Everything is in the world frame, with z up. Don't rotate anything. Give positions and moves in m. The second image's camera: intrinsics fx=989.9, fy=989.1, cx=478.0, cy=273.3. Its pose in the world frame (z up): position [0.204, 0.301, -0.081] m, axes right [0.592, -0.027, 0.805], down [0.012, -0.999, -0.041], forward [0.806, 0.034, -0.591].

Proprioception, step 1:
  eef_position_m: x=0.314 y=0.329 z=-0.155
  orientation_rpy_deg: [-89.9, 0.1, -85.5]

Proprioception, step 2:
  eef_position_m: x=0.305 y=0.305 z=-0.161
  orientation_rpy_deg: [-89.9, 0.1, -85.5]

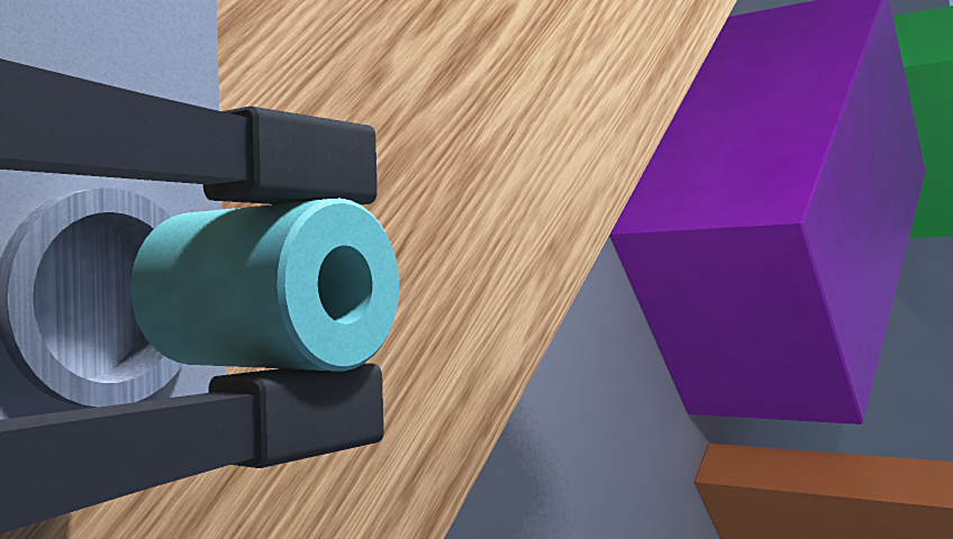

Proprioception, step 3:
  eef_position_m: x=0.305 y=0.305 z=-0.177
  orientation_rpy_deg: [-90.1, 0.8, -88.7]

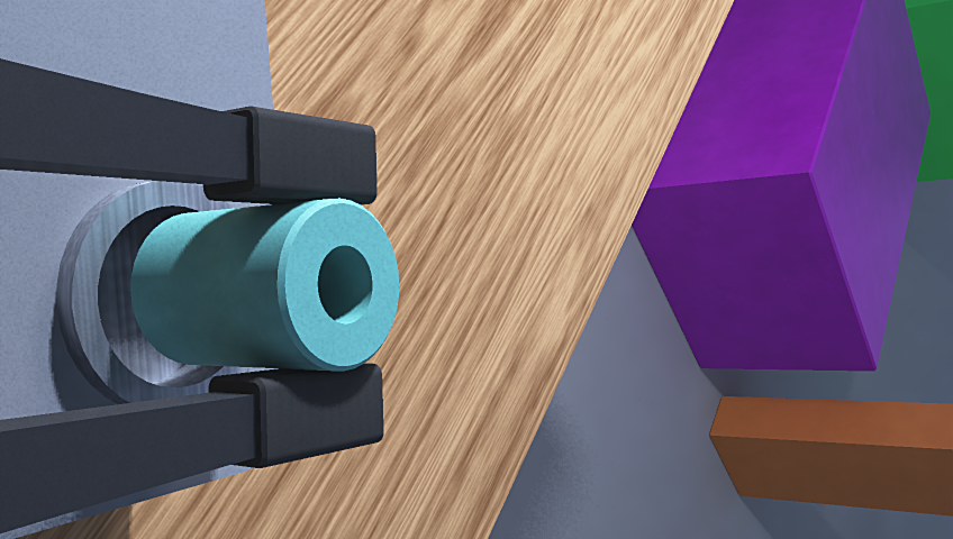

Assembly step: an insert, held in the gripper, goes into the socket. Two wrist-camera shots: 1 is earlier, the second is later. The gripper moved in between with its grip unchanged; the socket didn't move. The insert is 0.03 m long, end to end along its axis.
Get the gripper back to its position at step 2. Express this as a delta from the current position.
x=0.000 y=0.000 z=0.016
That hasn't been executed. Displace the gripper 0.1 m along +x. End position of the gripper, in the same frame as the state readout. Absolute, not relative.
x=0.405 y=0.305 z=-0.177
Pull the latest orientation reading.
[-90.1, 0.8, -88.7]
